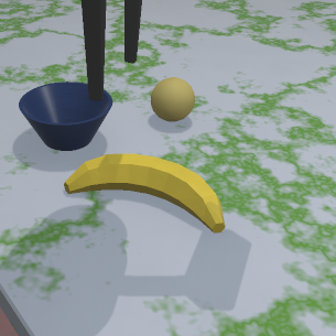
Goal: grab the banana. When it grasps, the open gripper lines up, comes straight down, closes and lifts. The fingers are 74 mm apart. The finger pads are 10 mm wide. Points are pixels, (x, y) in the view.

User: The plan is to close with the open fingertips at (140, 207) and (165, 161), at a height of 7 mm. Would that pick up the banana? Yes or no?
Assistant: Yes
